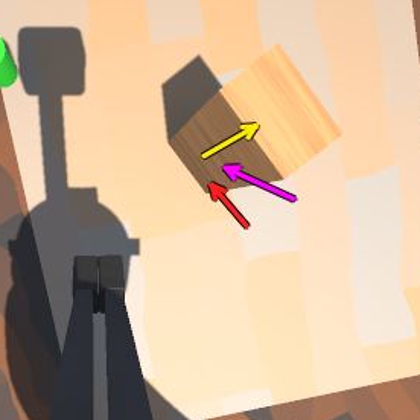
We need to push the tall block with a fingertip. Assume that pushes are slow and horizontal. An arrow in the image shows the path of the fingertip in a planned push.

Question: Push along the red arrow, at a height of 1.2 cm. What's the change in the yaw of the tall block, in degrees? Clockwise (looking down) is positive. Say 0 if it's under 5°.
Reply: 17
